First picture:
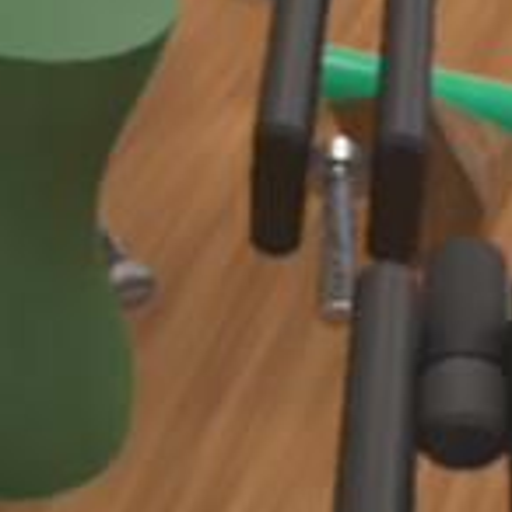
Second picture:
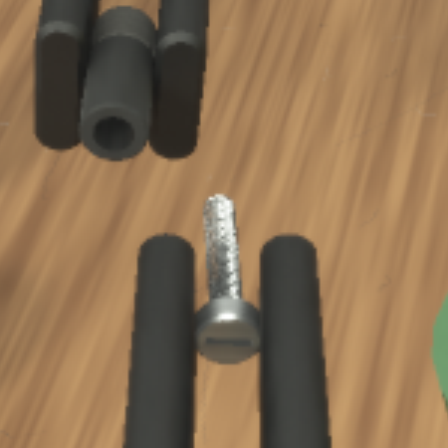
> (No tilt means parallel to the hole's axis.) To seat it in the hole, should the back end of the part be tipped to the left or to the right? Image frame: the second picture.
left
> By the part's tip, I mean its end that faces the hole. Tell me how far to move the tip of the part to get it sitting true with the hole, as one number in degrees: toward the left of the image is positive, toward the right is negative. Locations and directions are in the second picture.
-3°
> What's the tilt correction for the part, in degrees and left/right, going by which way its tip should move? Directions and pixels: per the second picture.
3° right
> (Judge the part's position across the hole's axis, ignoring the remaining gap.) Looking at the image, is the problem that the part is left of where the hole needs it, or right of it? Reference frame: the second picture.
It's right of it.
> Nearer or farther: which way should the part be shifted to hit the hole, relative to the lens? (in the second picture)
Nearer
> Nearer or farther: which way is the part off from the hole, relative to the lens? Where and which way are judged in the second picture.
Farther
